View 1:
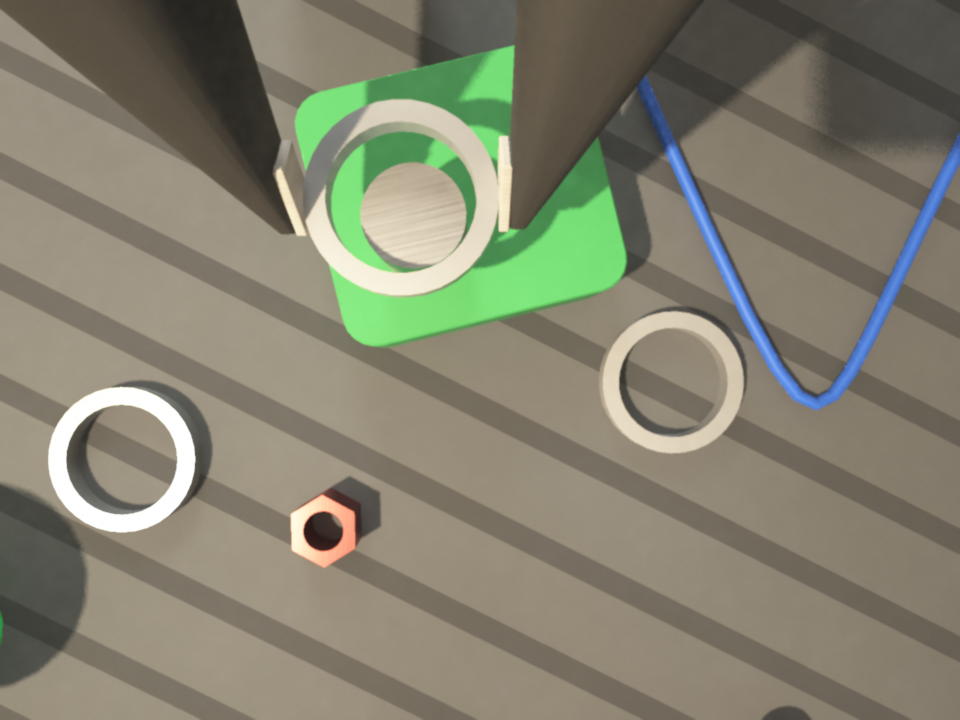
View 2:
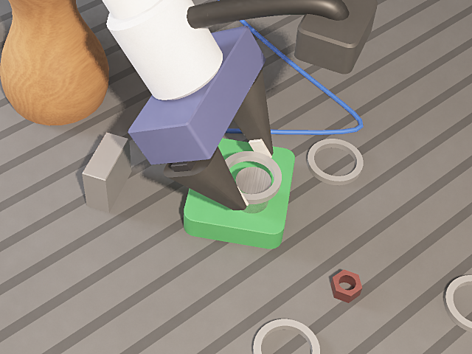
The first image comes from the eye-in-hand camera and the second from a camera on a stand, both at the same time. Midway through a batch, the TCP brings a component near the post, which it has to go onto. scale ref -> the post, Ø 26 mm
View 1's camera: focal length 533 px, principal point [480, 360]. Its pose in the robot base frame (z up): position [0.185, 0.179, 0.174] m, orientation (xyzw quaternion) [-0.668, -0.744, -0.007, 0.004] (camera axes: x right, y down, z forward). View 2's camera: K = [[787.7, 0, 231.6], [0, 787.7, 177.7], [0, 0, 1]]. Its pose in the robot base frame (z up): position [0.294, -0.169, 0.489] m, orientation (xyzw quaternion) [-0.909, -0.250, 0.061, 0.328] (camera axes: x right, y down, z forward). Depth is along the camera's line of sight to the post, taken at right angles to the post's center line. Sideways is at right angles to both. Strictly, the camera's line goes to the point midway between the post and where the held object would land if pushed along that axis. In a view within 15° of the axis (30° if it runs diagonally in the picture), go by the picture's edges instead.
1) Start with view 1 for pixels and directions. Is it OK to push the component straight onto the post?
Yes. It's lined up and straight, so guide it straight on.
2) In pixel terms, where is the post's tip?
[413, 215]
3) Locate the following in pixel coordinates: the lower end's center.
[404, 204]
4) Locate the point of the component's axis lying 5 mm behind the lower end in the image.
[401, 197]
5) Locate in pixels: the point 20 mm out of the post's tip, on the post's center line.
[402, 189]
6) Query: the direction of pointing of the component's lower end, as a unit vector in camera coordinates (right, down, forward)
[-0.02, -0.01, 1.00]
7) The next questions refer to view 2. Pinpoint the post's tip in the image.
[253, 180]
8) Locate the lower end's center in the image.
[249, 179]
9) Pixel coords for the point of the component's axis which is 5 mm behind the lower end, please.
[250, 175]
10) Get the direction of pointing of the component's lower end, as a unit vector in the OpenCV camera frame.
[-0.05, 0.63, 0.78]
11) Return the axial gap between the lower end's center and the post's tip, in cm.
0.2
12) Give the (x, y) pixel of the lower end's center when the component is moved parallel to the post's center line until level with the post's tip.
[249, 181]
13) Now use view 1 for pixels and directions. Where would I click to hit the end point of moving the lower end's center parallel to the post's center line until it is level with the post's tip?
[405, 206]
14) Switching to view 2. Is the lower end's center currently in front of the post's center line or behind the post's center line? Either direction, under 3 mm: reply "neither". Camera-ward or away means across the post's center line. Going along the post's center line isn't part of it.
neither
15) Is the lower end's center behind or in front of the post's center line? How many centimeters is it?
0.1 cm in front
